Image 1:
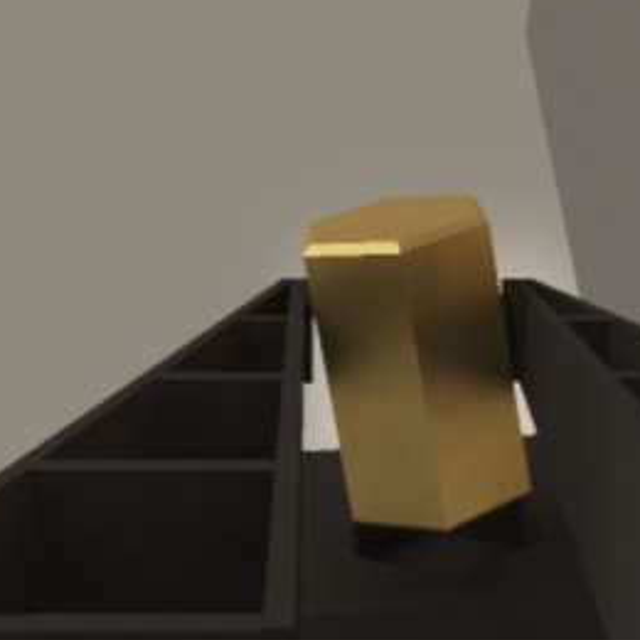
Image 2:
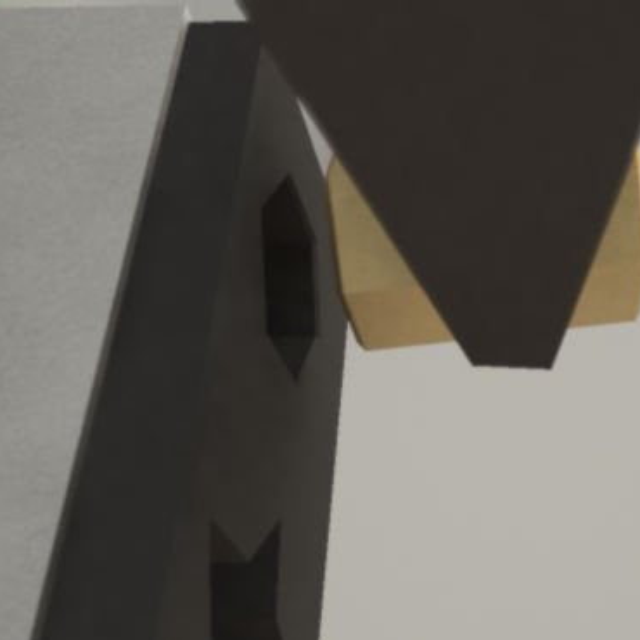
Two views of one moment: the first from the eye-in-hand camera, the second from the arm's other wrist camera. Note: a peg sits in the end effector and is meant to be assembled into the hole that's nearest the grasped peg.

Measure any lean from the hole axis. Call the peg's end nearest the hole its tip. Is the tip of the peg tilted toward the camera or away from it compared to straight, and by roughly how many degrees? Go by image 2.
Toward the camera, 3°

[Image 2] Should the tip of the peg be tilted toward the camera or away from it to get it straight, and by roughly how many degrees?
Away from the camera, 3°

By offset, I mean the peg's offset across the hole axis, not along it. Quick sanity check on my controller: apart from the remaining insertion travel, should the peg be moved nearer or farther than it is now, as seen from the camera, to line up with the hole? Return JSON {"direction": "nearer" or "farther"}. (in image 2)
{"direction": "farther"}

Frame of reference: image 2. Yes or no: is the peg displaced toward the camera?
Yes

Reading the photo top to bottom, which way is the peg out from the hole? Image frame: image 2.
Toward the top

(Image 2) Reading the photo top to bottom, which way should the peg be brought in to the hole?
Toward the bottom

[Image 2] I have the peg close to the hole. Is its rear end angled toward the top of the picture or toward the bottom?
Top

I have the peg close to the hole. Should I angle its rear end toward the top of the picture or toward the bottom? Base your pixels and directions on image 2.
Bottom

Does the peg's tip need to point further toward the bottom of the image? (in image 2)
No
